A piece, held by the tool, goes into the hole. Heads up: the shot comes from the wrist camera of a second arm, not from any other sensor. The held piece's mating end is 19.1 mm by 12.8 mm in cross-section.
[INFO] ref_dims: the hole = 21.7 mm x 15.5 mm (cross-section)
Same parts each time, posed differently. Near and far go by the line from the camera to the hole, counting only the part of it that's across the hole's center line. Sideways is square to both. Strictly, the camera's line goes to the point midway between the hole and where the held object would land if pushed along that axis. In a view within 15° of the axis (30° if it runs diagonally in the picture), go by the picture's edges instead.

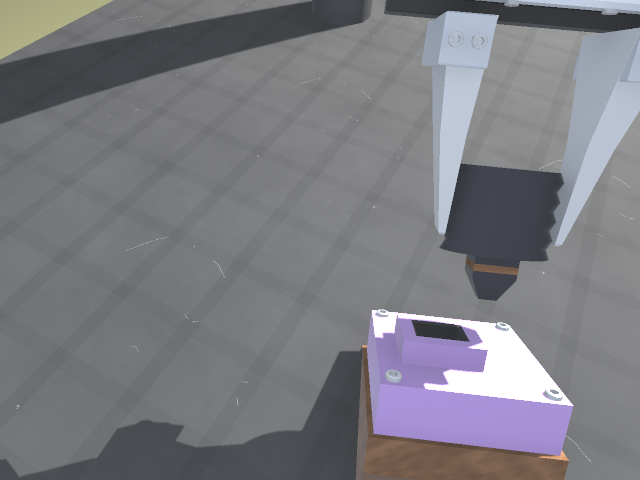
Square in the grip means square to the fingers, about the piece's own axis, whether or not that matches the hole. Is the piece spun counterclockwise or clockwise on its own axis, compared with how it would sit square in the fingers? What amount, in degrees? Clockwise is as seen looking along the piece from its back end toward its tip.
0°
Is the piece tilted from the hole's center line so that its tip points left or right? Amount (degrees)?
Right, 1°
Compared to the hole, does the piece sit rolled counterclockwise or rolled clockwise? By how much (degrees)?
0°
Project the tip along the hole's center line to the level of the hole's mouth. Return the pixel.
(478, 333)
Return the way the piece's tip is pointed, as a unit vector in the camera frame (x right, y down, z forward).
[-0.09, 0.97, 0.20]

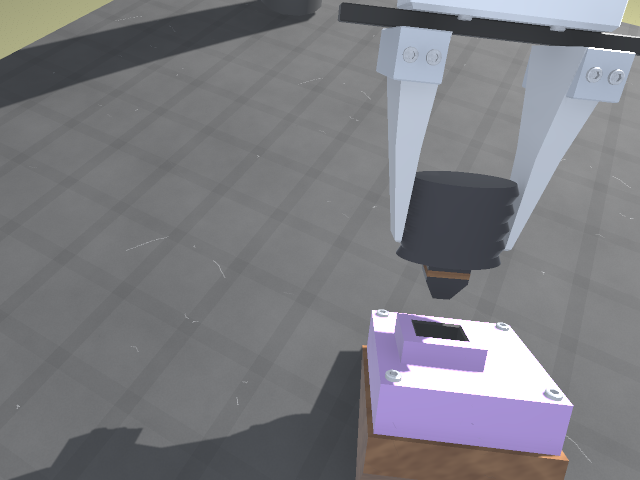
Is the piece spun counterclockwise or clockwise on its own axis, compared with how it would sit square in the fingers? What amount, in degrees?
Clockwise, 4°
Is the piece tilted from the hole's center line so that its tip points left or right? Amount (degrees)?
Left, 2°
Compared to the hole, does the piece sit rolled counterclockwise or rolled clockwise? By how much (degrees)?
Counterclockwise, 2°
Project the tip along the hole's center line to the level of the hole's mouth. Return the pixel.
(435, 320)
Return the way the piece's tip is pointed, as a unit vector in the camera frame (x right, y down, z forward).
[-0.07, 0.90, 0.43]

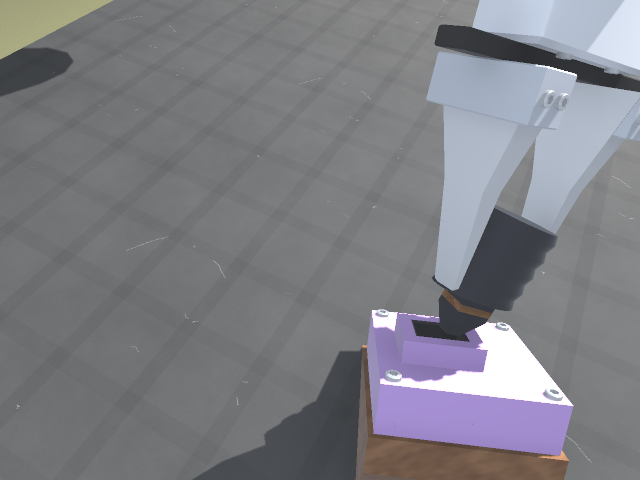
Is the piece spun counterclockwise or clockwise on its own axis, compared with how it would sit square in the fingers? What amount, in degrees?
Clockwise, 14°
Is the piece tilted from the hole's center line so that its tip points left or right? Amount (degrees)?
Left, 20°
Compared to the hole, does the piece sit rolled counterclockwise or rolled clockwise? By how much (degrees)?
Counterclockwise, 26°
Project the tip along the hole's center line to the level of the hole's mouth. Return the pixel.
(448, 334)
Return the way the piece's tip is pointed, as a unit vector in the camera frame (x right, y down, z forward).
[-0.43, 0.85, 0.29]
